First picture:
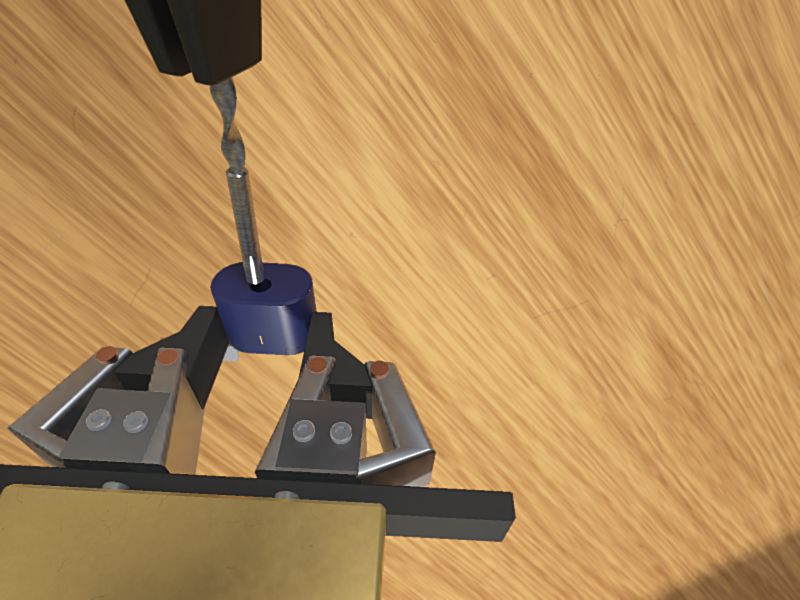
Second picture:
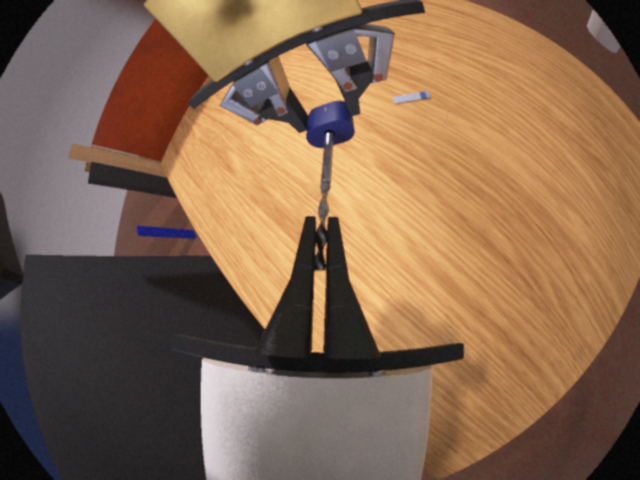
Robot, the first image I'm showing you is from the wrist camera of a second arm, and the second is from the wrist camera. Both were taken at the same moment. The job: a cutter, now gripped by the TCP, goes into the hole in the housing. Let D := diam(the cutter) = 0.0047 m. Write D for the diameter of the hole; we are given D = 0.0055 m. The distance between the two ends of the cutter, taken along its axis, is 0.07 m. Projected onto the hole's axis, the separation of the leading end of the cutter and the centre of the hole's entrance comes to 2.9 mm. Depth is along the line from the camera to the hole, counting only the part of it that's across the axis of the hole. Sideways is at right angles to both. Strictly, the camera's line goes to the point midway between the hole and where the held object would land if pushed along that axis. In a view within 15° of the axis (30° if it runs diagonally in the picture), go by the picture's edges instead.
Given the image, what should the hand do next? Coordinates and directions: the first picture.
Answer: Tilt the cutter's tail end 3° left, pivoting on its leading end. Shift the cutter 0.9 mm right and 0.8 mm to the far side. Then slide it straight in.
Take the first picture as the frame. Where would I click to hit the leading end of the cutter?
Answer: x=255, y=279
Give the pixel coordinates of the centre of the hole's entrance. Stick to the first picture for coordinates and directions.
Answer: x=260, y=284
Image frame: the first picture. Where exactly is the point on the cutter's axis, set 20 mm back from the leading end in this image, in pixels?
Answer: x=244, y=215
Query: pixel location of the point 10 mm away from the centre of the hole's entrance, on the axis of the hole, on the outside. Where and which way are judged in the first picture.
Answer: x=253, y=255
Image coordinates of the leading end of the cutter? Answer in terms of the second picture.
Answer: x=329, y=135
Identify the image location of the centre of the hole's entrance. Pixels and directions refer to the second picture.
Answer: x=329, y=134
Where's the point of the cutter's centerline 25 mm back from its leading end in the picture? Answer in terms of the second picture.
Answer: x=326, y=171
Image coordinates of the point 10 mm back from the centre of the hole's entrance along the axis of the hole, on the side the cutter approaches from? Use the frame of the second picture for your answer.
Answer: x=329, y=145
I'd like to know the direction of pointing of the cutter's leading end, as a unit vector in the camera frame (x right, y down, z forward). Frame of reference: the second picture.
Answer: [0.07, -0.92, 0.38]
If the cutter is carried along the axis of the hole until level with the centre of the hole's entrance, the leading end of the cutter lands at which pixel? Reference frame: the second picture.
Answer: x=329, y=132
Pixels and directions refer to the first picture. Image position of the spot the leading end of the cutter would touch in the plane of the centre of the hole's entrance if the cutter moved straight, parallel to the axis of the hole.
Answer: x=257, y=287
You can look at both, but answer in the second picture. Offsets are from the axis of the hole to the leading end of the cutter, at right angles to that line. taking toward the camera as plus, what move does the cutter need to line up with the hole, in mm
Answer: -1.2 mm
